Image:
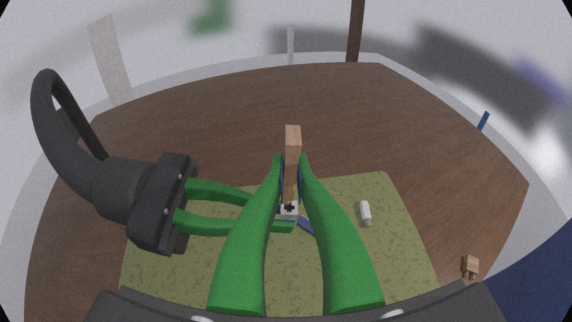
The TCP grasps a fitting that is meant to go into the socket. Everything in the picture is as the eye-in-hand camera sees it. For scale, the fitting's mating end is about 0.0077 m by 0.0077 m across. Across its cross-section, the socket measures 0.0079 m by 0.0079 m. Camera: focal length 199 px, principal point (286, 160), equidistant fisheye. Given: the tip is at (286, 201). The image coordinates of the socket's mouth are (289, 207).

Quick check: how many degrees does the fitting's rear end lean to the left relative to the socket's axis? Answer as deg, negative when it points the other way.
-1

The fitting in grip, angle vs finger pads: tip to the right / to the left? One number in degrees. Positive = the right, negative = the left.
-3

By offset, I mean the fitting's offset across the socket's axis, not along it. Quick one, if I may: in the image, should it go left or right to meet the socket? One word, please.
right

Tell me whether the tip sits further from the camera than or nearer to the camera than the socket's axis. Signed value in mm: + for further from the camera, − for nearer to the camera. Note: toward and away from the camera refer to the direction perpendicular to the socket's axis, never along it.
+0.2
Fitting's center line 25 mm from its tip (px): (288, 179)
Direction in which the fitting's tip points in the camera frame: [-0.05, 0.69, 0.72]
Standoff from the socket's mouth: 7.0 mm
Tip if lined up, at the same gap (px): (289, 202)
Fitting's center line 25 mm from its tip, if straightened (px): (287, 178)
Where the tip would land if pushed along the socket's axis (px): (286, 206)
